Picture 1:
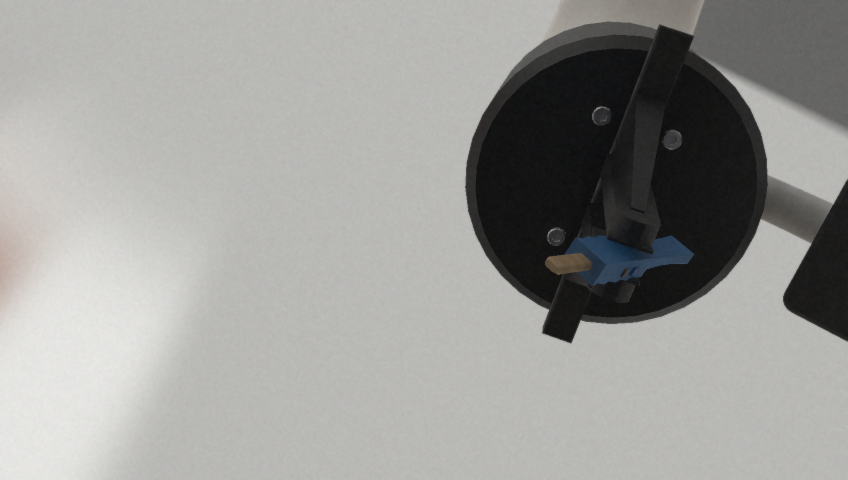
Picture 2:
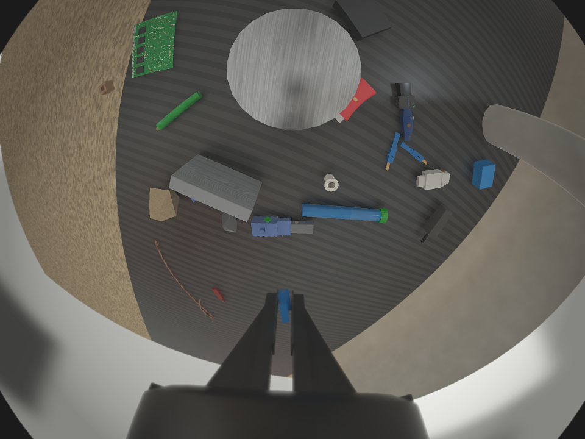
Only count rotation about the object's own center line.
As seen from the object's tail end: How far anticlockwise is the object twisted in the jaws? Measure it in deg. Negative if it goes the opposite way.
13
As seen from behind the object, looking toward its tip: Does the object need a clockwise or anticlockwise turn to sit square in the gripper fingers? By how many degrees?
13° clockwise
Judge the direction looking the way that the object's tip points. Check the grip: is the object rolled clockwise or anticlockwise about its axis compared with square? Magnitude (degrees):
13° anticlockwise
